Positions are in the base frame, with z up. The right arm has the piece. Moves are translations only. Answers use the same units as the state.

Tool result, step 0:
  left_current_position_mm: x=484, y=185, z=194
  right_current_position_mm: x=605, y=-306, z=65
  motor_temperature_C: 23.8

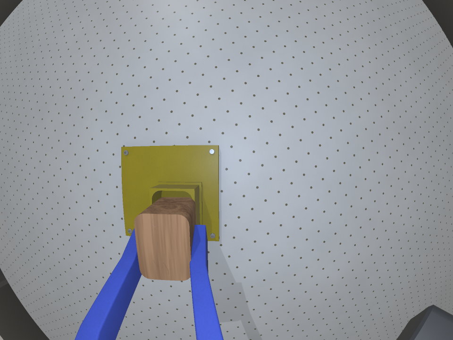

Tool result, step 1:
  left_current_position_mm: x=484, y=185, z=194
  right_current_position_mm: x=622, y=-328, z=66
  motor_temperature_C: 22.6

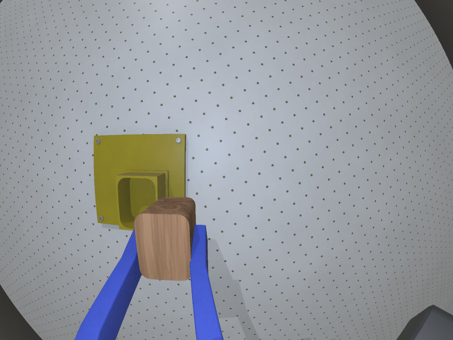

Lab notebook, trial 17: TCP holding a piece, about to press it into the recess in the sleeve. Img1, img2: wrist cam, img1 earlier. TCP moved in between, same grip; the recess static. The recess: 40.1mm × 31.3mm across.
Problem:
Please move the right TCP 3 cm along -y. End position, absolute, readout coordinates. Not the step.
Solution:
x=622, y=-358, z=66
